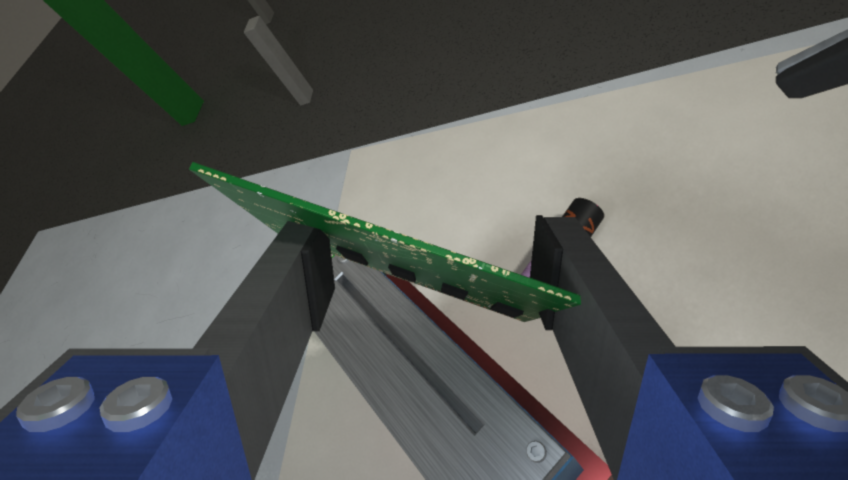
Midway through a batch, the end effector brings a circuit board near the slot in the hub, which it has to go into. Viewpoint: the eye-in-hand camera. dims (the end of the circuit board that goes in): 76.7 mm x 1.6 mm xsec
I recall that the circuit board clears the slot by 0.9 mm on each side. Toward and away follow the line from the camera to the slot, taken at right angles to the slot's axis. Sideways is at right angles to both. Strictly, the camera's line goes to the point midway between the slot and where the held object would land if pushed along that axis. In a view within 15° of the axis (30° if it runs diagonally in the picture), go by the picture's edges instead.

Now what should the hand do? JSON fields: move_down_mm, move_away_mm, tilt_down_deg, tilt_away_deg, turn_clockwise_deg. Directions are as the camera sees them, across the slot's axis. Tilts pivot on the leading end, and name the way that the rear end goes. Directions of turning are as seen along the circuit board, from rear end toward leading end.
{"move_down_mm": 15.2, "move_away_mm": 0.6, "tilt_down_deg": 0, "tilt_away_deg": 28, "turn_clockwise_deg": 25}

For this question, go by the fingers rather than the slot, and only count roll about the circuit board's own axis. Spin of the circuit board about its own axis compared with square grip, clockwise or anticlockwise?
clockwise
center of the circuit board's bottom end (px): (400, 275)
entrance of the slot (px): (397, 340)
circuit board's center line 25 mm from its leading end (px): (393, 259)
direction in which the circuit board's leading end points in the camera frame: [0.02, 0.23, 0.97]

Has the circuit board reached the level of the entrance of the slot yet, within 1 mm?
no
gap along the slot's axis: 24 mm
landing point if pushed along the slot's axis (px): (429, 307)
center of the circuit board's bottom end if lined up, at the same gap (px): (363, 312)
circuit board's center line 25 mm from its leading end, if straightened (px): (360, 231)
